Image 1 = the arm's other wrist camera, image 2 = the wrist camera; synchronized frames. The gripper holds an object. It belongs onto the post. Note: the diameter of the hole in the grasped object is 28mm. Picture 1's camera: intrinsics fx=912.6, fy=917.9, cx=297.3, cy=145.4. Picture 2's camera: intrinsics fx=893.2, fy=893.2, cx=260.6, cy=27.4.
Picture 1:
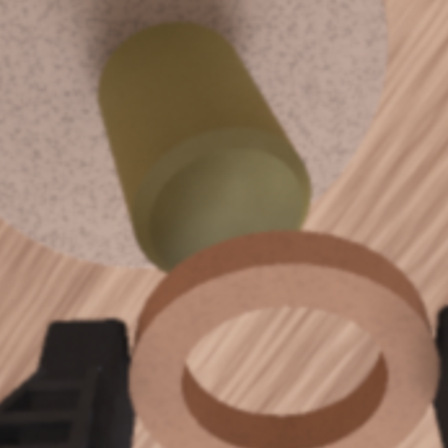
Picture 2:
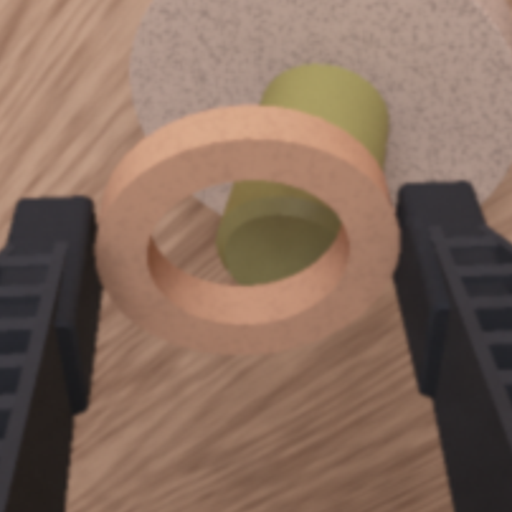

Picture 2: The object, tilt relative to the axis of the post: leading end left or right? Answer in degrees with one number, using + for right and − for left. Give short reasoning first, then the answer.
Leading end at [246, 219]
10 mm back along its center line: [249, 272]
If it were straight, that would be at [230, 272]
The difference has a component of 18.3 px right
At about 7.41 px/mm, that's 18.3 / 7.41 = 2.5 mm
Its tail end leans asin(2.5 / 10) = 14° that way, so its leading end points left
Answer: -14

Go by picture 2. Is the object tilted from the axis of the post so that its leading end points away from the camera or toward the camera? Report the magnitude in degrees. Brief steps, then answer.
Leading end at [246, 219]
10 mm back along its center line: [249, 272]
If it were straight, that would be at [230, 272]
The difference has a component of 2.9 px toward the camera
At about 4.93 px/mm, that's 2.9 / 4.93 = 0.6 mm
Its tail end leans asin(0.6 / 10) = 3° that way, so its leading end points away from the camera
Answer: 3 degrees away

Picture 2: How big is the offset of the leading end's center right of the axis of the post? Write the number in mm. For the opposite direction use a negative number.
-8.1

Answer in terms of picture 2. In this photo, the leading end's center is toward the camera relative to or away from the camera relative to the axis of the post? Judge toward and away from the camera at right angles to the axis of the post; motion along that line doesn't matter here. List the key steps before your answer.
Picture 2: leading end at [246, 219], post at [290, 264]
Picture 1: leading end at [283, 346], post at [227, 217]
Let g be the gap along the axis, d the offset away from picture 2's camera, and s the offset to the right in picture 2
s ≈ -8.1 mm
In picture 2 it looks -4.5 mm out along the axis: 0.75 g + 0.66 d + 0.02 s = -4.5
In picture 1 it looks 19.9 mm out along the axis: 0.61 g - 0.71 d - 0.35 s = 19.9
Solving: g = 8.8 mm, d = -16.5 mm
Answer: toward
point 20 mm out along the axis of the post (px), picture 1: [268, 310]
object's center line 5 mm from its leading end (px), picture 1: [284, 373]
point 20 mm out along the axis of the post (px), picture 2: [265, 368]
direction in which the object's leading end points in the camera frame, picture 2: [-0.05, -0.54, 0.84]
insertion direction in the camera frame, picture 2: [0.20, -0.54, 0.82]
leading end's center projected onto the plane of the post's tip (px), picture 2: [258, 178]
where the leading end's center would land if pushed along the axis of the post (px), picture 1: [266, 307]

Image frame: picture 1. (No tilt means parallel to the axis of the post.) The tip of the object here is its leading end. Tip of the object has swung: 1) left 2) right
2

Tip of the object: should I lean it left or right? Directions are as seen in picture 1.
Left.
